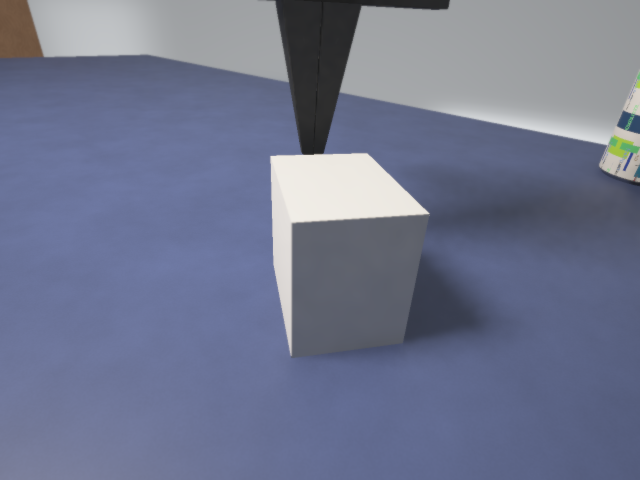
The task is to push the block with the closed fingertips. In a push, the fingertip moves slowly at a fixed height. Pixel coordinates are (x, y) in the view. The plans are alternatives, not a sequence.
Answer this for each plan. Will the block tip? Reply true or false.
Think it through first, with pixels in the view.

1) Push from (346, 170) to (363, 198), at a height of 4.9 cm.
Center of mass: (333, 244)
The push is 4.9 cm up, and the edge of the base is 4.1 cm past the center of mass.
Tipping takes table friction over about 0.8, and most tables have less.
Answer: false

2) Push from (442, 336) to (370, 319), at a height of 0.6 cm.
Center of mass: (333, 244)
The push is 0.6 cm up, and the edge of the base is 3.0 cm past the center of mass.
Tipping takes table friction over about 5.0, and most tables have less.
Answer: false
